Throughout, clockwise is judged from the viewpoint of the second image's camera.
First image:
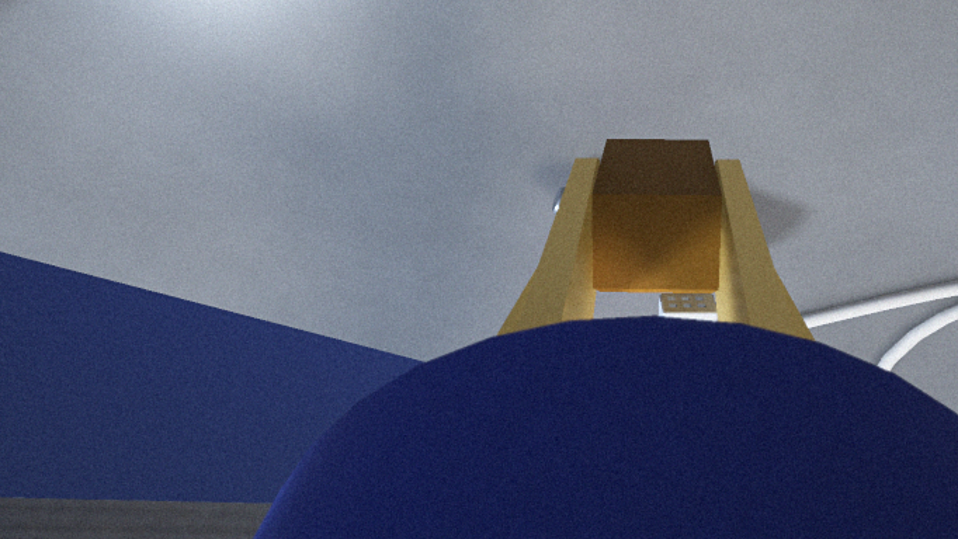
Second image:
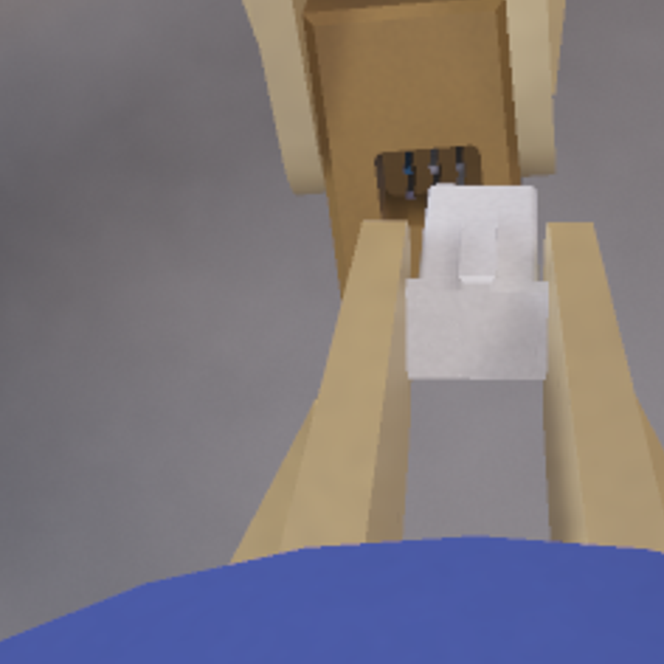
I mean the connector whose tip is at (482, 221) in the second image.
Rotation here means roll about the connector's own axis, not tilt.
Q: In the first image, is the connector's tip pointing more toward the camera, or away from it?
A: Toward
